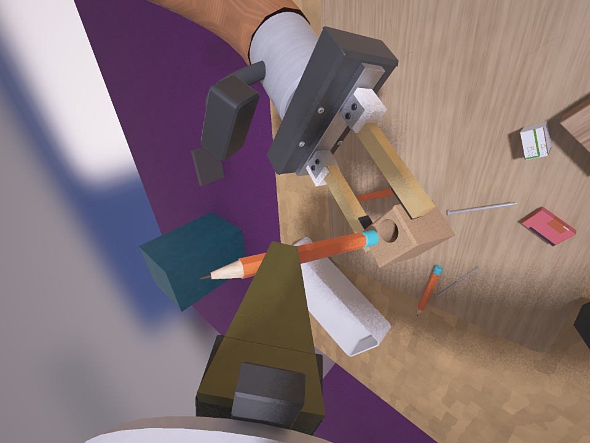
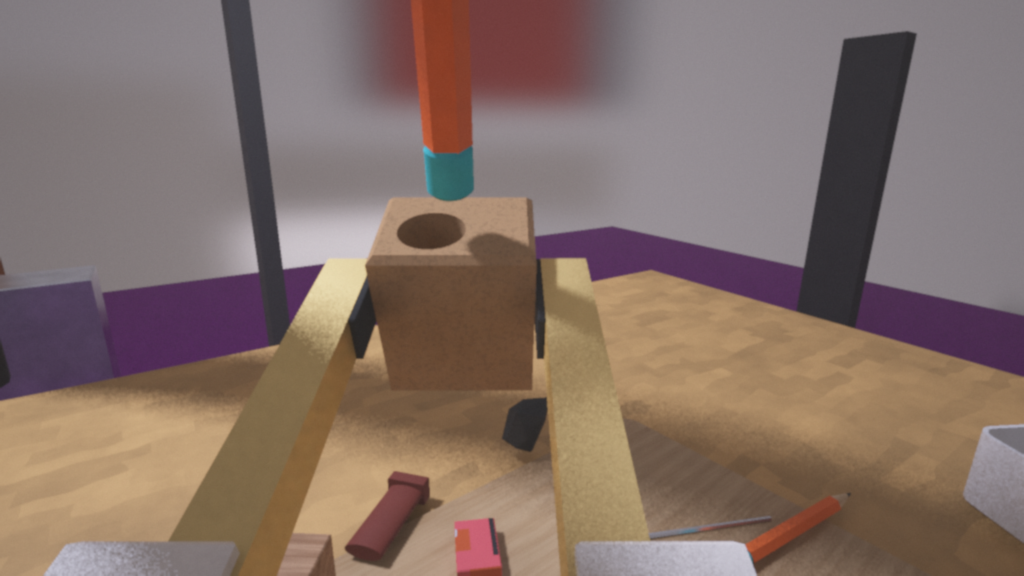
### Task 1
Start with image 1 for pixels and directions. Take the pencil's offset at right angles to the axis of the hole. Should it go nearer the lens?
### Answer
Yes
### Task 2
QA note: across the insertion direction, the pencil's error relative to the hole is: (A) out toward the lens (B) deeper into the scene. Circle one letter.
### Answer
B
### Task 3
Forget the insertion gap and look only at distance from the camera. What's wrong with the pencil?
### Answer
Too far from the camera.
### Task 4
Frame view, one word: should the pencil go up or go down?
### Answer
up
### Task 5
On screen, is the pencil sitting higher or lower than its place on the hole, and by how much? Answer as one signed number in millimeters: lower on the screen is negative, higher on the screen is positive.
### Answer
-2.0 mm
